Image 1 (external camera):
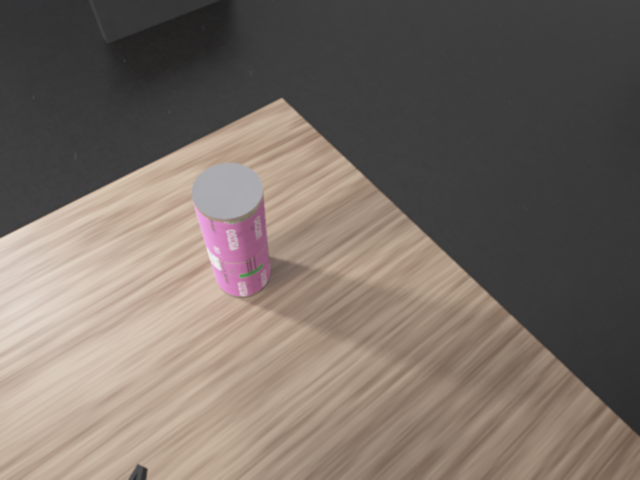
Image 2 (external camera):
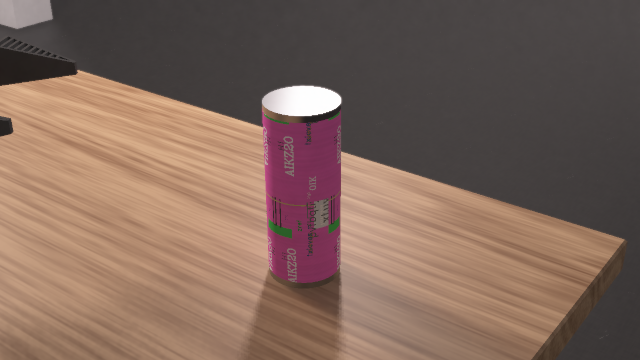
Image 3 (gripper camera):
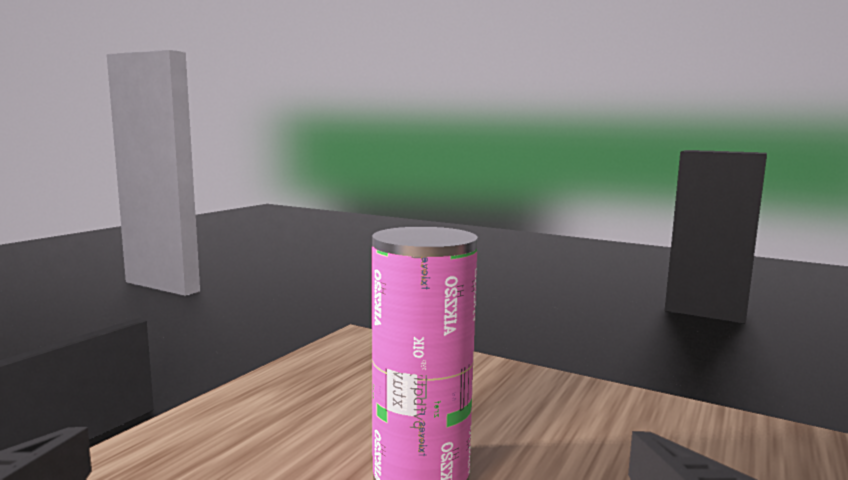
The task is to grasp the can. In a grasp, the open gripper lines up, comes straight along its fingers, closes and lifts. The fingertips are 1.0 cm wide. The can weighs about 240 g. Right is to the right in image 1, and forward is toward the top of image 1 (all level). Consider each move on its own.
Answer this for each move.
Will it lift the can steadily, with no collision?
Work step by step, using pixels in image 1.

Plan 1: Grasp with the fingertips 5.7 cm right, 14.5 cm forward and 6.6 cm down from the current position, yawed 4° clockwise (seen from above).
Open fingertips: (153, 240) and (262, 290)
Their height above the table: 5.9 cm
Way in: clear.
Between the pads: nothing. They close 0.5 cm short of it.
Answer: No.

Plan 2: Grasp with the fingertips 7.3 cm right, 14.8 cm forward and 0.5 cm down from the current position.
Open fingertips: (151, 198) and (282, 245)
Their height above the table: 12.0 cm
Way in: clear.
The fingers overlap it by 0.5 cm from their tips.
They meet a corner or a slope.
That's too steep for friction to hold.
Answer: No.

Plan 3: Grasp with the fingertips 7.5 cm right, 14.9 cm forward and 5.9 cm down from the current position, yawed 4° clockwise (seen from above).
Open fingertips: (173, 232) and (284, 282)
Their height above the table: 6.6 cm
Way in: clear.
The fingers overlap it by 0.7 cm from their tips.
They meet a corner or a slope.
That's too steep for friction to hold.
Answer: No.

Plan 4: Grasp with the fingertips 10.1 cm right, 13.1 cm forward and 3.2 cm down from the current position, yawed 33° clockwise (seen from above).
Open fingertips: (219, 212) and (292, 313)
Their height above the table: 9.3 cm
Way in: a finger hits the can at (202, 224).
Answer: No.

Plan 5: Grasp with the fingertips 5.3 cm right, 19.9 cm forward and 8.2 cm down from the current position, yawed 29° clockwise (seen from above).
Open fingertips: (181, 186) and (245, 261)
Their height above the table: 4.3 cm
Way in: a finger hits the can at (225, 272).
Answer: No.
